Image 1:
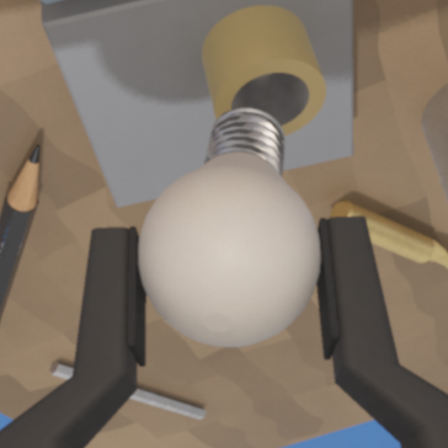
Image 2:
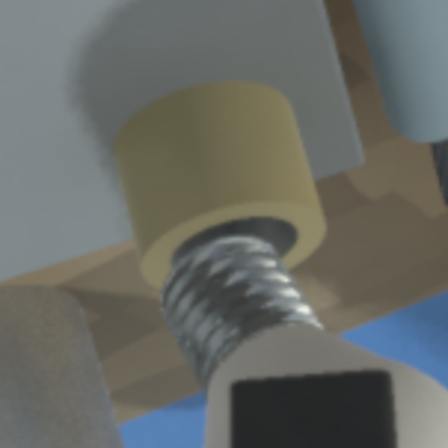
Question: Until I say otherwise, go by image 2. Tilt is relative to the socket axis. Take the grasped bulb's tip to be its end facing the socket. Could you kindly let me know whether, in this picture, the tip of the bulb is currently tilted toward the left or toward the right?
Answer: The tip is tilted toward the left.
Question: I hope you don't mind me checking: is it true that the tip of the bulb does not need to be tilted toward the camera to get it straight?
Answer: No
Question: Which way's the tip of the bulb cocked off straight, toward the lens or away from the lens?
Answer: Away
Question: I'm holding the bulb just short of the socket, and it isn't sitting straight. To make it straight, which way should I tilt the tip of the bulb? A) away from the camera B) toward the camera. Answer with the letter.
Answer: B
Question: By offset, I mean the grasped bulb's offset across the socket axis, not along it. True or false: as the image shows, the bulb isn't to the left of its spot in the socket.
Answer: False
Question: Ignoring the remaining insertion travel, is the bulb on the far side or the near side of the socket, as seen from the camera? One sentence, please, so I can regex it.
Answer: It is on the near side.
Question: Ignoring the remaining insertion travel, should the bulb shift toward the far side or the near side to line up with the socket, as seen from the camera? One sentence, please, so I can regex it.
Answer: It should shift toward the far side.
